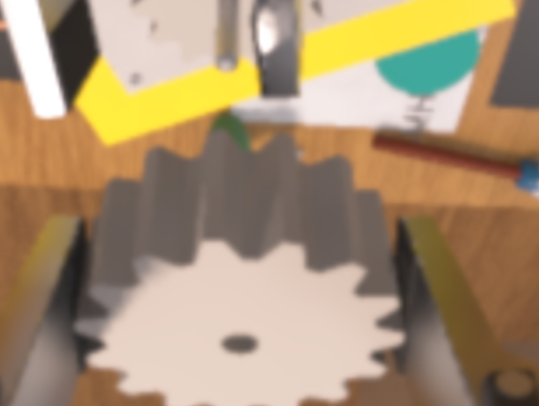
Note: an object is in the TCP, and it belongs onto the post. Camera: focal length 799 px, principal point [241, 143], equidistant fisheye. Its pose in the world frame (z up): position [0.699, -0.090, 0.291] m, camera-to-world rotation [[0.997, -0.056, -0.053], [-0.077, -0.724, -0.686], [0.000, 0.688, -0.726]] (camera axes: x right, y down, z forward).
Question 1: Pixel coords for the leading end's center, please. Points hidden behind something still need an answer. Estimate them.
[240, 238]
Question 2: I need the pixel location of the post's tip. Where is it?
[226, 66]
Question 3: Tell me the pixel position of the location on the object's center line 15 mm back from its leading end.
[240, 306]
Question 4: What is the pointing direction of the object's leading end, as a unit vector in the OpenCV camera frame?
[0.00, -0.69, 0.73]
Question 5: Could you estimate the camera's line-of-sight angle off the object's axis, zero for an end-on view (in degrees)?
50.3
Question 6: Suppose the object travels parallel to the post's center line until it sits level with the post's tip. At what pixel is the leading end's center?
[240, 60]
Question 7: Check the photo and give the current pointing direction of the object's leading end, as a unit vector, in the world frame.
[0.00, 0.00, -1.00]
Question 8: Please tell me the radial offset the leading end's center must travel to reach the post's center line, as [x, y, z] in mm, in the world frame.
[-3.3, -1.4, 0.0]
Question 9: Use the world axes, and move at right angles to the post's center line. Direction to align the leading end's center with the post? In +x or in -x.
-x
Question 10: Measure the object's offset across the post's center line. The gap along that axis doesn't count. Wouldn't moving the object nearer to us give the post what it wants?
No
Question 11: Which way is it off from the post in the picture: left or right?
Right
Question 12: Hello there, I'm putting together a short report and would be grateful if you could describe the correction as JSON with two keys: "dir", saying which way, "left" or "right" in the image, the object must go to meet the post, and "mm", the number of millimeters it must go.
{"dir": "left", "mm": 3}
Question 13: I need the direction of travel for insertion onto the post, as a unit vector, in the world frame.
[0.00, 0.00, -1.00]
